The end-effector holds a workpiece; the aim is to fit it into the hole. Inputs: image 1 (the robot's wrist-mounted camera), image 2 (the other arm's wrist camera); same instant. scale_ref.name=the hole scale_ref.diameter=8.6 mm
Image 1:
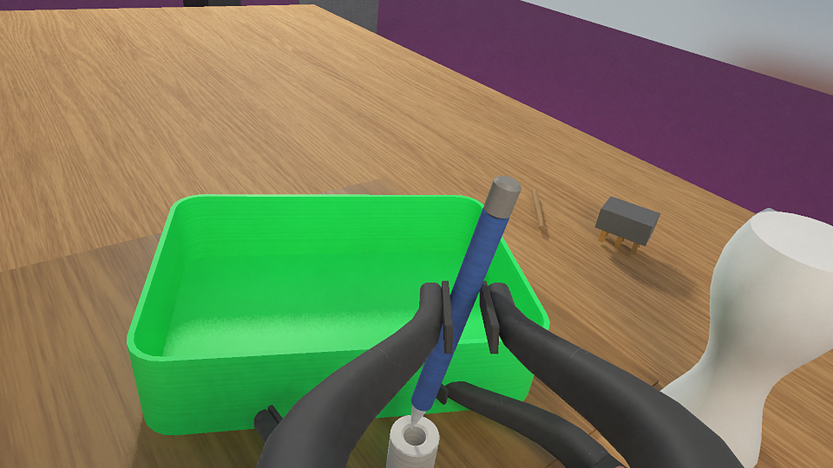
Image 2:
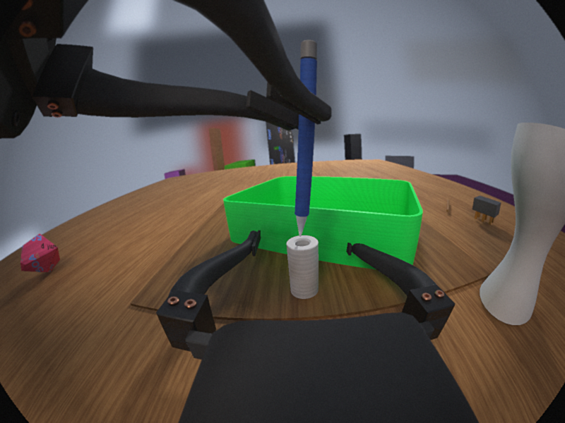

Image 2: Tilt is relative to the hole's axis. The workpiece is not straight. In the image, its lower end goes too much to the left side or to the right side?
left
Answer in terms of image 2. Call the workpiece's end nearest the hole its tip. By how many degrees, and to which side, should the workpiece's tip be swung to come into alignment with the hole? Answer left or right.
7 degrees, right
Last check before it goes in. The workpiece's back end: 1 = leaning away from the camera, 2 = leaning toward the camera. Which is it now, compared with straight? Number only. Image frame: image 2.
2
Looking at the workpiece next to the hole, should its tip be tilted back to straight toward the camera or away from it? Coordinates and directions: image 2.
Its tip should be tilted back toward the camera.
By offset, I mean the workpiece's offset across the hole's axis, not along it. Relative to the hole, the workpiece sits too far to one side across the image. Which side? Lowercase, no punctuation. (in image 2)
left
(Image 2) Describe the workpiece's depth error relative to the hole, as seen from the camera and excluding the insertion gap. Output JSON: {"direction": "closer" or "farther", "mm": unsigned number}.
{"direction": "farther", "mm": 1.4}
